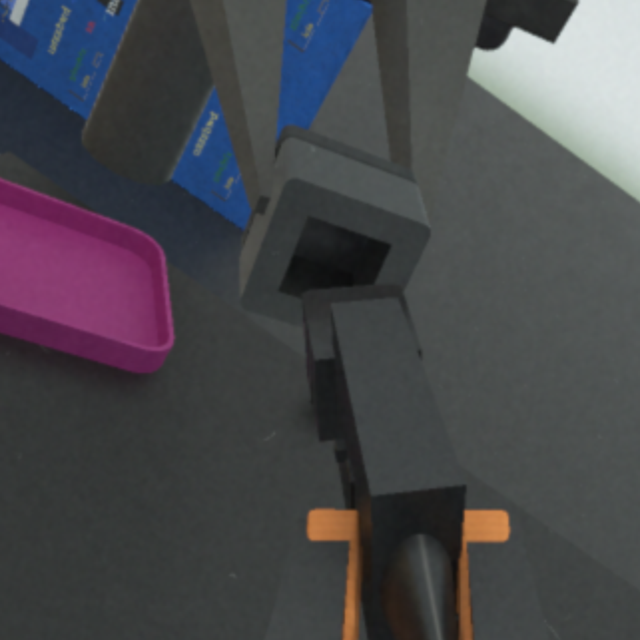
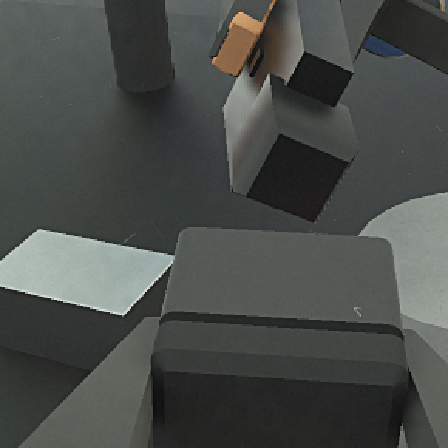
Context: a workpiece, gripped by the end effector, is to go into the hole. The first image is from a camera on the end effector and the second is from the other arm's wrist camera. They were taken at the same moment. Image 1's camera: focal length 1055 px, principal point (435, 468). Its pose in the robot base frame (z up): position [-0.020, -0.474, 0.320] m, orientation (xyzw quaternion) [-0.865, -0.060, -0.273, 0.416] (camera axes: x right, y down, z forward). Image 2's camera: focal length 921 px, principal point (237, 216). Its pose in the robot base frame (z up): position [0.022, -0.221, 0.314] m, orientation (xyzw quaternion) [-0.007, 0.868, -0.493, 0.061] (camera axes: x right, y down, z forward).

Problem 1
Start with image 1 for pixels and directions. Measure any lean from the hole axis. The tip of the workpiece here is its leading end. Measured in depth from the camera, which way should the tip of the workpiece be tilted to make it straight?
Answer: Away from the camera

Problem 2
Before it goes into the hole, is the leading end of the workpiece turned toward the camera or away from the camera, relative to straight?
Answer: toward

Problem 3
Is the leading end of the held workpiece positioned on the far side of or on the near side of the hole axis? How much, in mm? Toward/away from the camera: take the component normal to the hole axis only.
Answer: Near side, 5.5 mm

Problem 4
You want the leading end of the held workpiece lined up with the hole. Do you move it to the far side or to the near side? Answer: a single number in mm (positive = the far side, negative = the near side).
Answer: 5.5

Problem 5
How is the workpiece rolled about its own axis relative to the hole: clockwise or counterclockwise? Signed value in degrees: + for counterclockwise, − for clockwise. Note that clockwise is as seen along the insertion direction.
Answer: 23

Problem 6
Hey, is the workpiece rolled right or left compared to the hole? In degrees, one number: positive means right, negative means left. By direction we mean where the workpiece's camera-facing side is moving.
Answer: -23

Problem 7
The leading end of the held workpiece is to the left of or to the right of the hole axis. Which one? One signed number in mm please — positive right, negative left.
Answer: 1.4

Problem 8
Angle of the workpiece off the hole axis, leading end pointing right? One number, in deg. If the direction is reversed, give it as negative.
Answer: -3
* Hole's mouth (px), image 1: (334, 268)
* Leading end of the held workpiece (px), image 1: (350, 319)
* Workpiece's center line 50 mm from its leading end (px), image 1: (411, 568)
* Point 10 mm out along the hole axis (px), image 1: (338, 298)
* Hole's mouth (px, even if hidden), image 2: (280, 317)
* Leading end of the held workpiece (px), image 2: (297, 179)
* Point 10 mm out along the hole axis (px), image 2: (282, 271)
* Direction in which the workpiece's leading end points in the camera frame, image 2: [0.01, 0.51, -0.86]
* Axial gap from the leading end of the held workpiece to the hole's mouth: 25.8 mm
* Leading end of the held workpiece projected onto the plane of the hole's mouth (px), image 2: (293, 283)
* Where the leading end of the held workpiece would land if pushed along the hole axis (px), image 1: (338, 238)
